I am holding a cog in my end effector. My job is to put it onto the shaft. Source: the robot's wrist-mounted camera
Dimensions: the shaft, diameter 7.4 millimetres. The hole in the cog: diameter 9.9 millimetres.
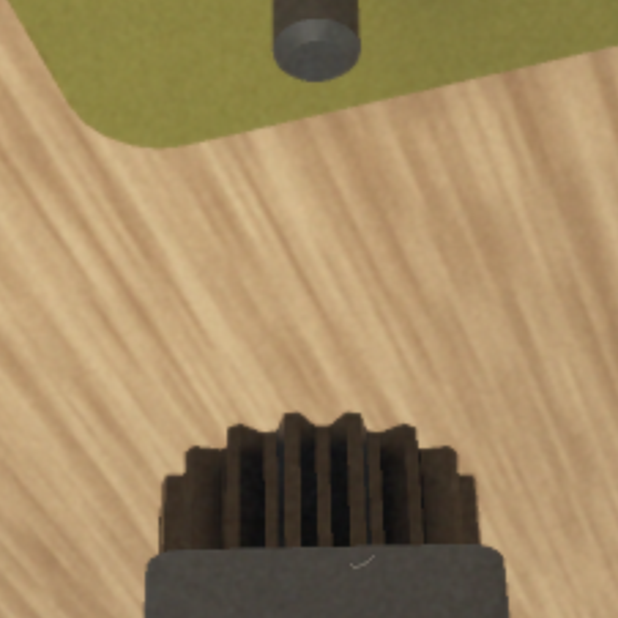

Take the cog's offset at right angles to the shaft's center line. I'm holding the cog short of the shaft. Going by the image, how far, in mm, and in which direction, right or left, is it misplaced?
0.7 mm, left
